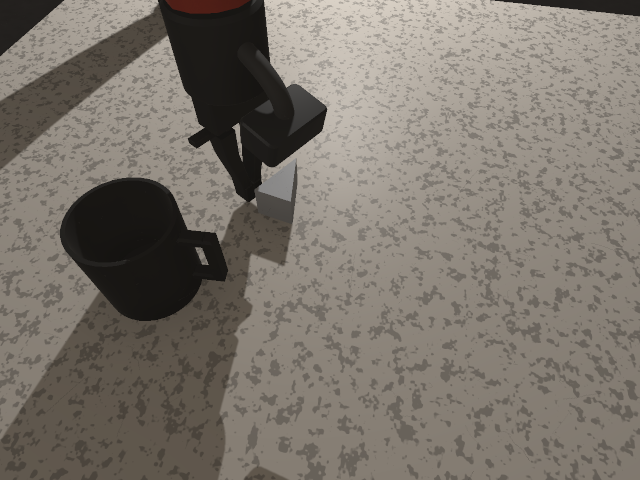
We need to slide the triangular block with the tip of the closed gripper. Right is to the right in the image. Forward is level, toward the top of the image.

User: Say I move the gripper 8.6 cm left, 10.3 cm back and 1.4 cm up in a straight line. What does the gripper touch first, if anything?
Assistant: The mug
